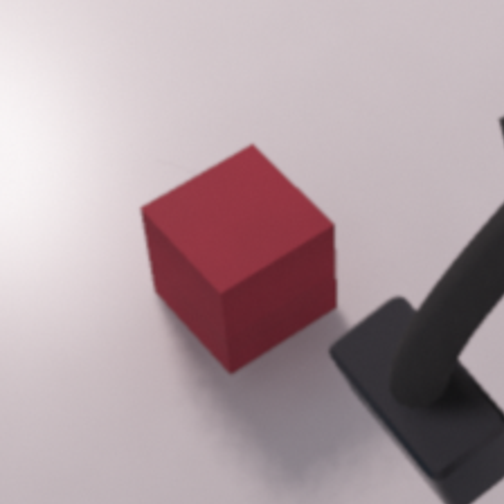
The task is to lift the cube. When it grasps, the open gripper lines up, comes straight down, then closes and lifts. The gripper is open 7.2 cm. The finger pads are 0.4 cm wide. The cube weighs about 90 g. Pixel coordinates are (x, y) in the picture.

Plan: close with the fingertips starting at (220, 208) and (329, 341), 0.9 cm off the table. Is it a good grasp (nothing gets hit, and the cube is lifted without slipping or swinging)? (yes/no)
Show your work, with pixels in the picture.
Way in: clear.
The fingers overlap it by 3.7 cm from their tips.
Width at the pads: 4.6 cm
Once gripped, the pads press on it head-on.
Weight: about 90 g
Center of mass: (241, 258), 1.1 cm horizontally from the middle of where it's gripped
The pads can hold that.
Answer: yes
